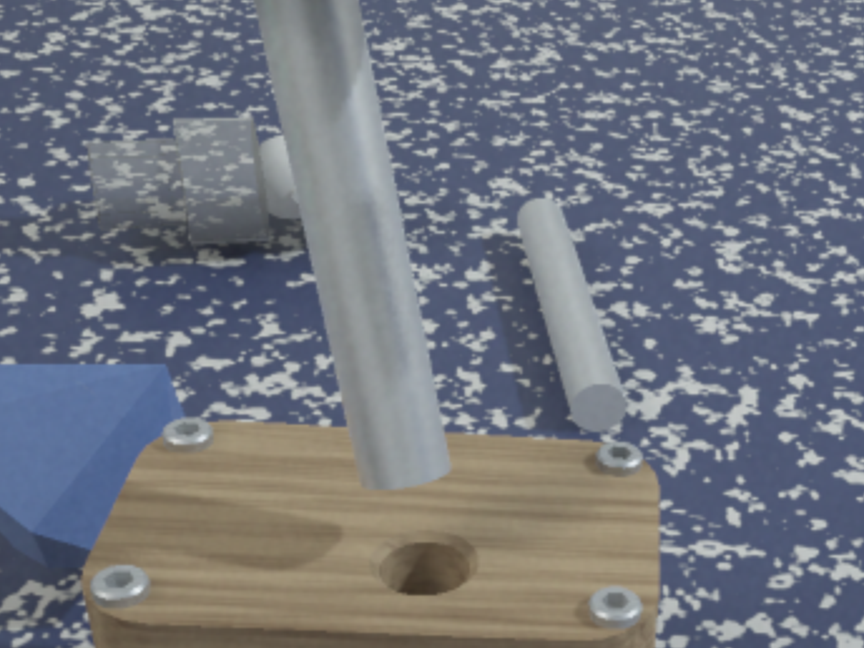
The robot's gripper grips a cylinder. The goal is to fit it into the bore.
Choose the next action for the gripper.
Tilt the cylinder's back end 9° to the right and 20° nearer to the camera, pivoting on its lower end. Shift the cylinder 2 mm to the right and 3 mm nearer to the camera. Then push it straight in.
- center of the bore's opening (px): (424, 562)
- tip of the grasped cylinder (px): (405, 475)
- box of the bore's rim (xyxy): [378, 535, 470, 590]
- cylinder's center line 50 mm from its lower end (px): (315, 43)
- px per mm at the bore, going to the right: 8.2
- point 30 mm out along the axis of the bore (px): (416, 351)
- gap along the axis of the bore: 11 mm
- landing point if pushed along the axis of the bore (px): (409, 549)
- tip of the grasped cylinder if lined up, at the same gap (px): (421, 488)
